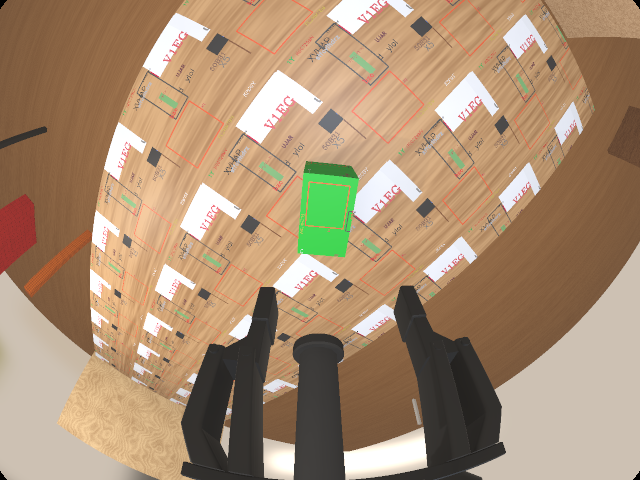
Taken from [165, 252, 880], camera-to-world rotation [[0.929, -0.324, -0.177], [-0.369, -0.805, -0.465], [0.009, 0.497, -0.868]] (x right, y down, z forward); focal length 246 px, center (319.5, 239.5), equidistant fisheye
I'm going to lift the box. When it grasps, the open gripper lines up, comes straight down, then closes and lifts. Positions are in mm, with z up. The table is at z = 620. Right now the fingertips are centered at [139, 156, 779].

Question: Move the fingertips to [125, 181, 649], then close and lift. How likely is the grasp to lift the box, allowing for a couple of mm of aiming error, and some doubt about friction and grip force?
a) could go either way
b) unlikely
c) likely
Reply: b
